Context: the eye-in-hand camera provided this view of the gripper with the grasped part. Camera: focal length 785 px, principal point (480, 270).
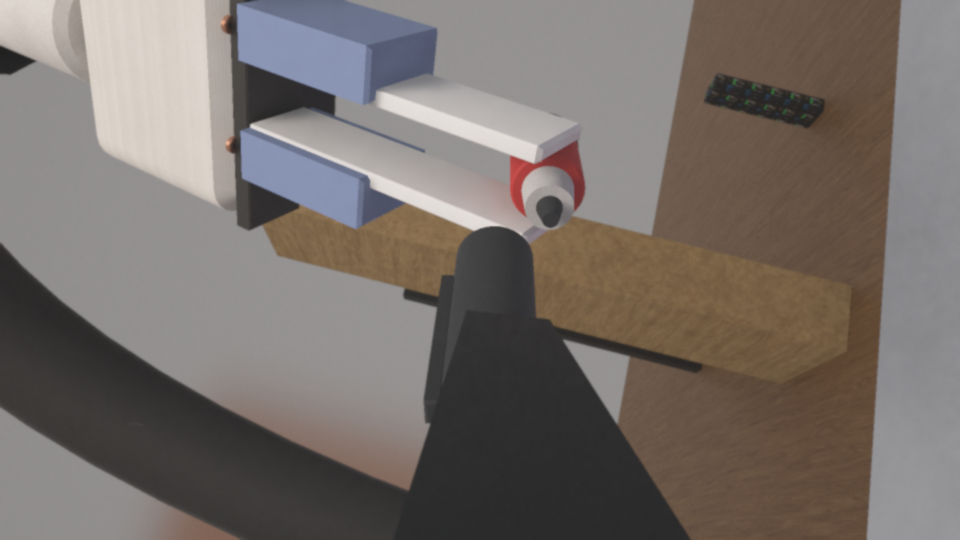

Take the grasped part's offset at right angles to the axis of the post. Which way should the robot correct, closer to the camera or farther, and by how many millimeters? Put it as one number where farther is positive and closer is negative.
-5.3 mm
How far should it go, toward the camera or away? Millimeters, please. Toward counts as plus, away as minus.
+5.3 mm
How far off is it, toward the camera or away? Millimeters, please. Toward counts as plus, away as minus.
-5.3 mm
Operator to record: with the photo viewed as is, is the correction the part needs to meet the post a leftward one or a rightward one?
Rightward
